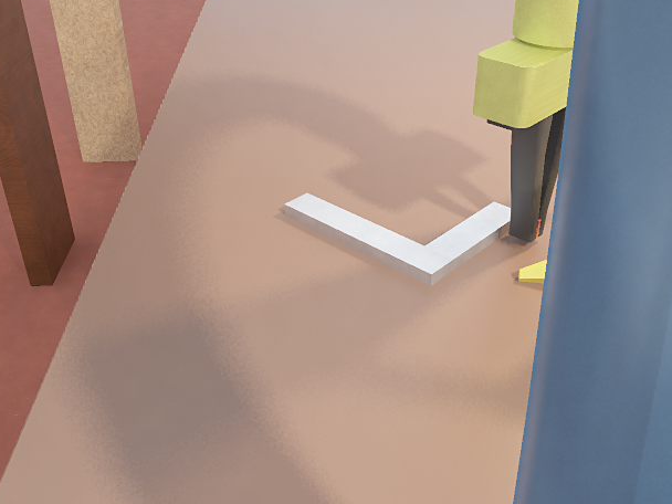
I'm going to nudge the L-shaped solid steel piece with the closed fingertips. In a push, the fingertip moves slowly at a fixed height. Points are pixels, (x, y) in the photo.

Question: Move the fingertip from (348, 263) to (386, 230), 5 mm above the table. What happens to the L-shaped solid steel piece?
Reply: It slides, and turns clockwise by about 10° (seen from above).
